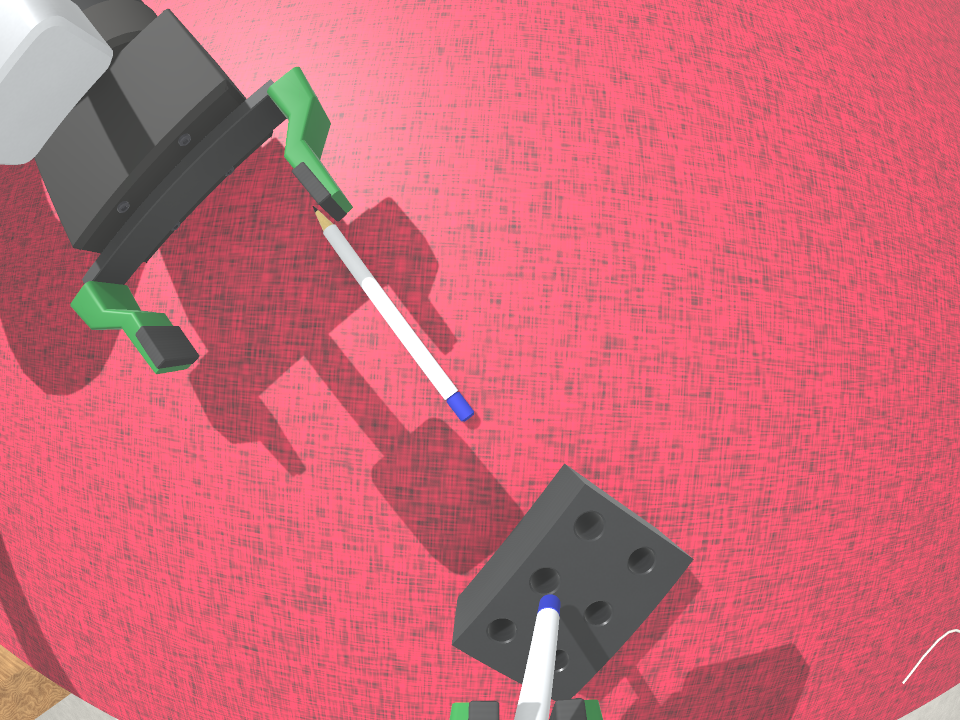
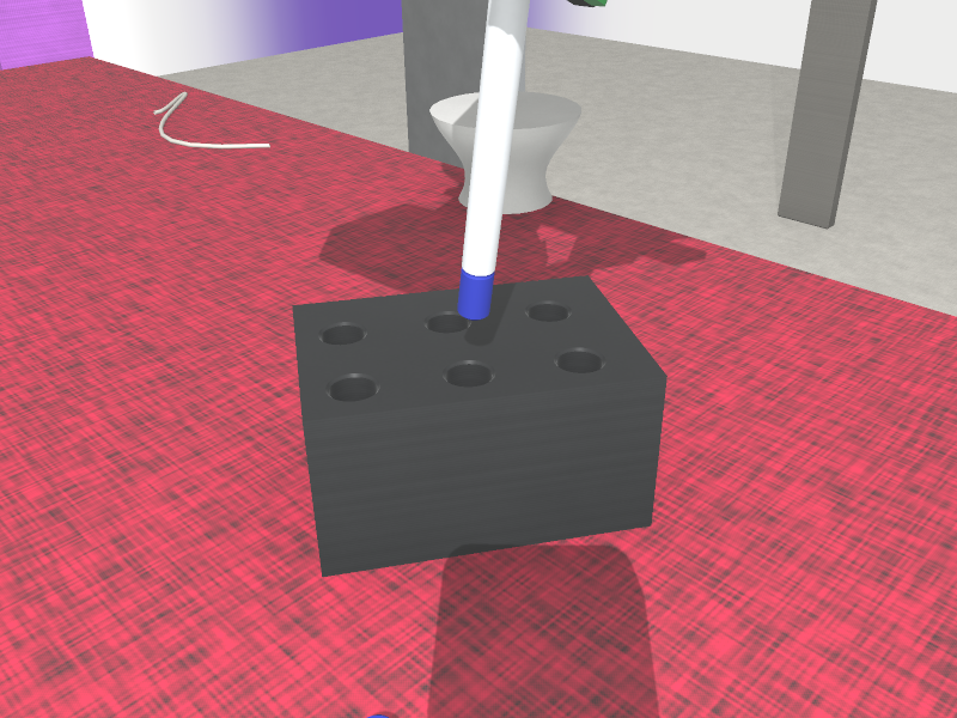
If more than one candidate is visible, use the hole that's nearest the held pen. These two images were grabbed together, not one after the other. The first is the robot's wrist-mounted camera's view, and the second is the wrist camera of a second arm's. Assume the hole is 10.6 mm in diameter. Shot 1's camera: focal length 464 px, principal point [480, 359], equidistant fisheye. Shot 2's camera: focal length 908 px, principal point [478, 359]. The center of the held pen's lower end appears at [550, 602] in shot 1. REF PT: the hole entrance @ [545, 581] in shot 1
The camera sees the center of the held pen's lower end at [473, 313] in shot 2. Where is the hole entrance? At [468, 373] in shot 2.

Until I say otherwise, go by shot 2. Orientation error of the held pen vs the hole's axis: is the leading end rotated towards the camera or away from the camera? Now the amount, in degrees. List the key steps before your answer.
If it were straight, the held pen would be seen about 63° from end-on
It's seen about 54° from end-on
Its back end leans 63 - 54 = 9° towards the camera, so its leading end points away from the camera
Answer: 9° away
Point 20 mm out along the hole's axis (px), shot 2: [467, 292]
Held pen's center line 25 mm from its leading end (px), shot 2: [484, 212]
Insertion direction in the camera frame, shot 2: [0.01, 0.87, 0.49]
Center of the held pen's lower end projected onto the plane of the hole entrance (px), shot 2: [473, 370]
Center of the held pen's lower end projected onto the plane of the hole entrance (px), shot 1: [544, 585]

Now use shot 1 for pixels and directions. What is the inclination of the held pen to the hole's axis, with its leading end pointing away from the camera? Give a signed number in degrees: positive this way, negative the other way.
6

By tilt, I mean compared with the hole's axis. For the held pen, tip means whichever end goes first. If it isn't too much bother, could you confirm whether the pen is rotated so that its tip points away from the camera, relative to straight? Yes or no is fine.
Yes

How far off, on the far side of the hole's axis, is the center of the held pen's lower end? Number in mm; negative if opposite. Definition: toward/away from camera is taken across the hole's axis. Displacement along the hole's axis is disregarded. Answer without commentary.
1.4

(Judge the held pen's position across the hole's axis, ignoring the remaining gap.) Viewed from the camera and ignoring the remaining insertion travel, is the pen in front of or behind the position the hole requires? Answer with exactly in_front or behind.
behind

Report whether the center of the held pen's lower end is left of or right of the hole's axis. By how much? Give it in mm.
0.6 mm left
